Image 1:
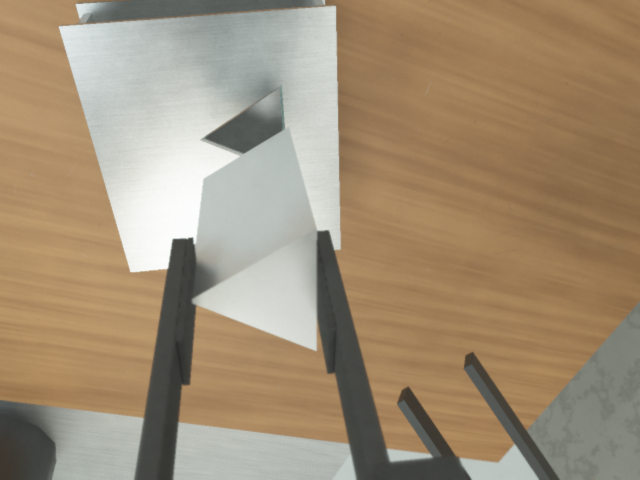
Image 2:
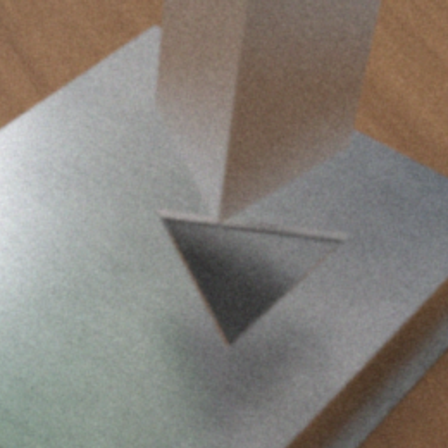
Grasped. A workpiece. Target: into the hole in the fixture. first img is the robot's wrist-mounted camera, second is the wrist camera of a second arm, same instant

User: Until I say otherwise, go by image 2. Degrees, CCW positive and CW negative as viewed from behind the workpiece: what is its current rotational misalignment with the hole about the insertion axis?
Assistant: -3.5°

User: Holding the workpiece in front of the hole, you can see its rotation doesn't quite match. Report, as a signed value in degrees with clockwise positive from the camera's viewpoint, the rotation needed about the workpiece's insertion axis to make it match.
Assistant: -3.5 degrees

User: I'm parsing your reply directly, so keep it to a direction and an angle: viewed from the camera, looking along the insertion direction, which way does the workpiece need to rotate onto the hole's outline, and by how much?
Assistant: counterclockwise 3.5°

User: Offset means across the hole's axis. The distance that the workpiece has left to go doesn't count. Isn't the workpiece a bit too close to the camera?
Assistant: Yes

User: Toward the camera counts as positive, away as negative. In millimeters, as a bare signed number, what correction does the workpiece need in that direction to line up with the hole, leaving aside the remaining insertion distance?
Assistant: -2.3

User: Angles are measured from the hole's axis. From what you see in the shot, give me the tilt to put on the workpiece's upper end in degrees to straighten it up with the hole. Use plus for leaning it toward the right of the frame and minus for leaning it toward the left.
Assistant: -4.8°

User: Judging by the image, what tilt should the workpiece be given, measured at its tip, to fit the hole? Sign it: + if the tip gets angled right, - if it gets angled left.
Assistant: 4.8°

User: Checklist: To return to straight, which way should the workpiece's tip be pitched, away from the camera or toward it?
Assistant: The tip should be pitched 6.3° away from the camera.

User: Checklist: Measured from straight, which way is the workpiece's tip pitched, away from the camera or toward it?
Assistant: The tip is pitched 6.3° toward the camera.

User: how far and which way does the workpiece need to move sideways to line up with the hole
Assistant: 1.6 mm right

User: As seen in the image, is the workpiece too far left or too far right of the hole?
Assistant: Too far left

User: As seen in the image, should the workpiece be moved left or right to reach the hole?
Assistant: Right
